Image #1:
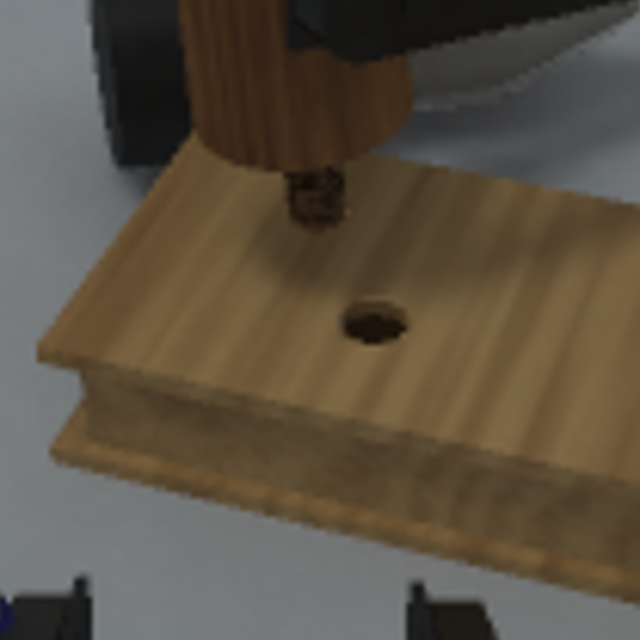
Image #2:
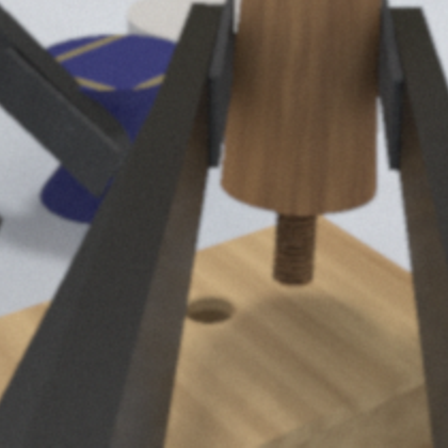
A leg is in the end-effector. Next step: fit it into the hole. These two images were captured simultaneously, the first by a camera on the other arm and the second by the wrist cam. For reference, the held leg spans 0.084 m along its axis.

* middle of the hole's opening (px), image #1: (374, 319)
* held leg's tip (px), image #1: (319, 214)
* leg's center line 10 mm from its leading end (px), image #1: (307, 133)
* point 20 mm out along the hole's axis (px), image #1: (374, 151)
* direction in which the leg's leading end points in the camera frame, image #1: [0.13, 0.75, 0.65]
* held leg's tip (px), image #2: (292, 278)
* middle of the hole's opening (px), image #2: (209, 308)
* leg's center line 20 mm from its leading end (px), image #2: (301, 138)
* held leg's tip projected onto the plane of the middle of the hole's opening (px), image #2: (291, 314)
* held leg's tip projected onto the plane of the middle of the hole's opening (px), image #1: (319, 257)
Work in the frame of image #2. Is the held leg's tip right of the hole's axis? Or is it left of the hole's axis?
right
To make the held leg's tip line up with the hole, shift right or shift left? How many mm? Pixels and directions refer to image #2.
11.5 mm left
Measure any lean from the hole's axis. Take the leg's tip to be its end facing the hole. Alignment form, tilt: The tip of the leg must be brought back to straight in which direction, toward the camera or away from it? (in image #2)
The tip must be brought back 5.7° away from the camera.
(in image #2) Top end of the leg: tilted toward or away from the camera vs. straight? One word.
away
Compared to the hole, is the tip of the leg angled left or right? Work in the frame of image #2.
Left.
